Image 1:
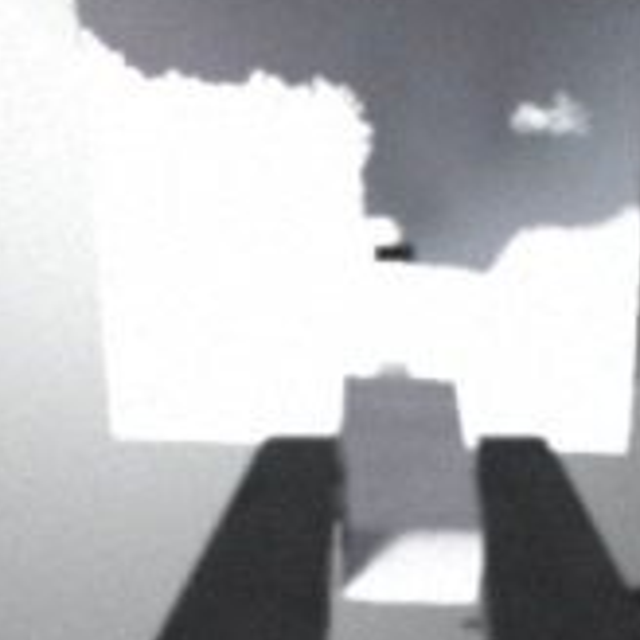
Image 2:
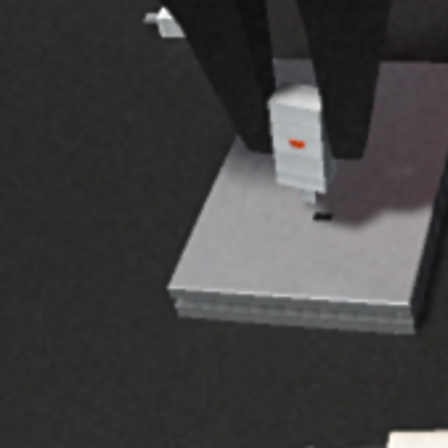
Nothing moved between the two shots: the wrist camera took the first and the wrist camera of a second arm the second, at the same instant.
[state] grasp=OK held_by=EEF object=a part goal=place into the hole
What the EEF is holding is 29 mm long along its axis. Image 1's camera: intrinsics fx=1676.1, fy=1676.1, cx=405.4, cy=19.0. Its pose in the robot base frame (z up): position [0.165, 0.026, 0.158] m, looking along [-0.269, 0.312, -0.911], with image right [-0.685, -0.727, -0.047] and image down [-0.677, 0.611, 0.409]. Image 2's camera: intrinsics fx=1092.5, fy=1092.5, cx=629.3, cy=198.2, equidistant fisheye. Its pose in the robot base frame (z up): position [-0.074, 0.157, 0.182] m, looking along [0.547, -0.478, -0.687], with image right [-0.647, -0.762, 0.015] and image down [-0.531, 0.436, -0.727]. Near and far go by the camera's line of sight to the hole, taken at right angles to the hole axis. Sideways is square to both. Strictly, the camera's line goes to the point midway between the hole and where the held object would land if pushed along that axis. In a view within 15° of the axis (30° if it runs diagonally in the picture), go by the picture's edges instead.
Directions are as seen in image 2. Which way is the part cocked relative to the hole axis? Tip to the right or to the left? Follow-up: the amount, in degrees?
left, 6°
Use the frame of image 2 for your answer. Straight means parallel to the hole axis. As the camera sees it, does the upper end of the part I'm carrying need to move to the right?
No
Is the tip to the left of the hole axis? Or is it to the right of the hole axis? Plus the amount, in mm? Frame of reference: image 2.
left, 2 mm
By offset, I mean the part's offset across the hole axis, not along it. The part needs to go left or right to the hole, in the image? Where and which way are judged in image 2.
Right
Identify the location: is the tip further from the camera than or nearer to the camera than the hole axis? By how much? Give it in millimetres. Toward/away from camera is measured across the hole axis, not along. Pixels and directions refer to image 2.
nearer, 6 mm
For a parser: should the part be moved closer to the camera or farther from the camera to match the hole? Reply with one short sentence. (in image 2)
It should be moved farther from the camera.
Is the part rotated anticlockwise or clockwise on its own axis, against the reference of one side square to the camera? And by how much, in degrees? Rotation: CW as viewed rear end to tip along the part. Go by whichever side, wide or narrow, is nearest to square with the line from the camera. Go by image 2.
Hard to tell from this view: probably between 60° clockwise and 5° clockwise. A closer look or another angle would help.
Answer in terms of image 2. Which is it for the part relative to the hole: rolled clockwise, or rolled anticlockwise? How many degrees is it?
Hard to tell from this view: probably between 29° clockwise and 1° clockwise. I'd look again from closer, or from another side.
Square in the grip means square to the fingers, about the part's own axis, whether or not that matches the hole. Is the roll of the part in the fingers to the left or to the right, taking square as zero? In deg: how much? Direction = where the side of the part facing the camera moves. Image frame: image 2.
Unclear from this view: somewhere between 21° left and 7° right. I'd look again from closer, or from another side.
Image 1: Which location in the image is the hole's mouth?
(393, 254)
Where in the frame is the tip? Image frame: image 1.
(392, 366)
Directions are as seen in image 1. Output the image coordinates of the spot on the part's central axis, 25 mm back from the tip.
(409, 536)
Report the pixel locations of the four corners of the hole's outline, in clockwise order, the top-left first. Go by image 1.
(372, 244), (414, 245), (414, 264), (372, 263)
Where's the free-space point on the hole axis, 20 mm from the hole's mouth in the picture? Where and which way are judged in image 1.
(381, 370)
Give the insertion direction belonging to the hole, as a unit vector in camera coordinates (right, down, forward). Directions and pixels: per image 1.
[0.05, -0.41, 0.91]
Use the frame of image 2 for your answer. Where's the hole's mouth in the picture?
(322, 217)
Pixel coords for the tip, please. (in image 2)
(309, 199)
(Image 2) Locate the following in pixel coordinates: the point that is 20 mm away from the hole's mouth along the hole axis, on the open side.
(306, 151)
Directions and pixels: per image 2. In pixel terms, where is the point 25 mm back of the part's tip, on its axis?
(301, 109)
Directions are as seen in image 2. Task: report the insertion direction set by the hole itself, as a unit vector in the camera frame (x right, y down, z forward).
[-0.02, 0.73, 0.69]
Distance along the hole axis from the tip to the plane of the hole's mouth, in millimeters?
11 mm
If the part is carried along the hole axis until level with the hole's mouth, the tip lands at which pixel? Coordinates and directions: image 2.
(318, 235)
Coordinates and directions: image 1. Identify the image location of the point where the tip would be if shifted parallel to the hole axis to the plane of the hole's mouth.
(397, 302)
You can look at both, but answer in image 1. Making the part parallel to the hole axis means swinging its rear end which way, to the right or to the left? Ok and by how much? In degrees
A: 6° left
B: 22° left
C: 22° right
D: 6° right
A
